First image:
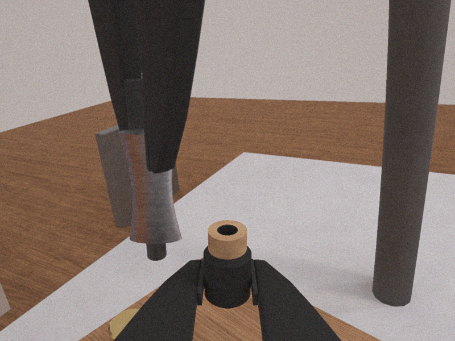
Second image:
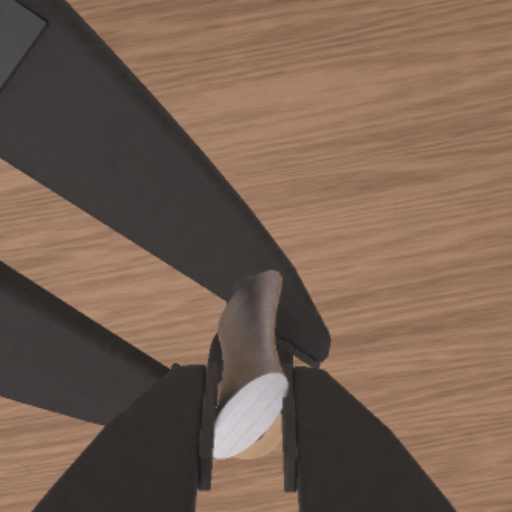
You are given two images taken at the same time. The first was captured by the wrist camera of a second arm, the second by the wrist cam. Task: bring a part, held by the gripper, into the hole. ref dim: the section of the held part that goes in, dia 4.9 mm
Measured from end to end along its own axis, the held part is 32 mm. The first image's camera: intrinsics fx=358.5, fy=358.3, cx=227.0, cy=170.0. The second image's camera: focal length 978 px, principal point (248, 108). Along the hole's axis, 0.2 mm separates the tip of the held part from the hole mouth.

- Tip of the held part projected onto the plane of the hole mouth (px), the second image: (250, 289)
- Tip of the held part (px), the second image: (250, 290)
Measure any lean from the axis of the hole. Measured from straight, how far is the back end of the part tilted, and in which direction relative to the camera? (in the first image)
2.0°, away from the camera
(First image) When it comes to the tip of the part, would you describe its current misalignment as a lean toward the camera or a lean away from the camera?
Toward
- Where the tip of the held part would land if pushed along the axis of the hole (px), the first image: (157, 256)
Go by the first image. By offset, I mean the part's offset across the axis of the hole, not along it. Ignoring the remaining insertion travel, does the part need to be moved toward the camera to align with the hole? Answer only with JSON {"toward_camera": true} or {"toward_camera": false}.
{"toward_camera": false}
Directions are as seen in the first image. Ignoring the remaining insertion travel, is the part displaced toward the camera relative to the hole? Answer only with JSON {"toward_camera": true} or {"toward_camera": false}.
{"toward_camera": true}
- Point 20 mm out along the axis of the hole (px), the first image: (227, 165)
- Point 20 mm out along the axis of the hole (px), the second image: (240, 510)
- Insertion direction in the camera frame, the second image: [0.04, -0.24, 0.97]
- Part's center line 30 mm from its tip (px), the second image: (247, 404)
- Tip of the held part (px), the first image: (157, 255)
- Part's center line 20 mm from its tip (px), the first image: (151, 182)
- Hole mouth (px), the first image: (227, 229)
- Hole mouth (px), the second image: (246, 425)
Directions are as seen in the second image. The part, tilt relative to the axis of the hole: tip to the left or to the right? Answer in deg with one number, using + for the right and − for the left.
-1.6
